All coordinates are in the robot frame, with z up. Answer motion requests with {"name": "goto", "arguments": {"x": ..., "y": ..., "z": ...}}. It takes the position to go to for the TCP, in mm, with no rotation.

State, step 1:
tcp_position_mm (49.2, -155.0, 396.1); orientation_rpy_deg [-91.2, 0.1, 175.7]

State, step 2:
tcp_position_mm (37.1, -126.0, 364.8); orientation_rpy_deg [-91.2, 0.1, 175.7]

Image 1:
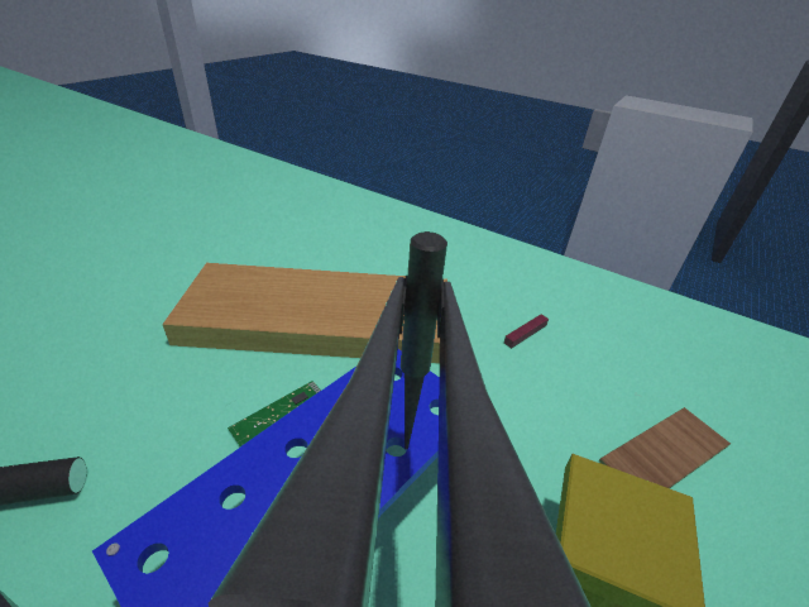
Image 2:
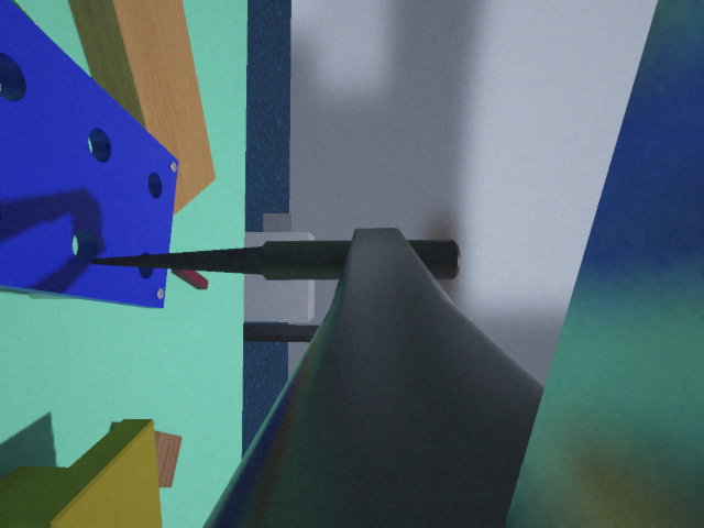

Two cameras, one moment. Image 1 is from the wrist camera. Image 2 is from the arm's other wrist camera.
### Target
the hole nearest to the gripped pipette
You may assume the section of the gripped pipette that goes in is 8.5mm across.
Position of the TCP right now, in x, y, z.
(37.1, -126.0, 364.8)
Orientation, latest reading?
[-91.2, 0.1, 175.7]
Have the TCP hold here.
{"name": "goto", "arguments": {"x": 37.1, "y": -126.0, "z": 364.8}}
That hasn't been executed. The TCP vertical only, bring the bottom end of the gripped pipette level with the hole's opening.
{"name": "goto", "arguments": {"x": 37.1, "y": -126.0, "z": 363.2}}
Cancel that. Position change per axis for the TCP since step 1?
(-12.1, 29.0, -31.3)
